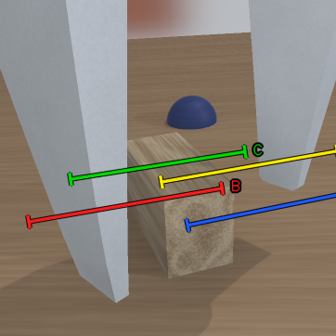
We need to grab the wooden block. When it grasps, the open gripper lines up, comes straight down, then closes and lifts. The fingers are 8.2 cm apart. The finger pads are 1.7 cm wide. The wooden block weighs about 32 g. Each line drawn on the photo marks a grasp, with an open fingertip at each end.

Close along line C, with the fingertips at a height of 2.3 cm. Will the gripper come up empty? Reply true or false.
false
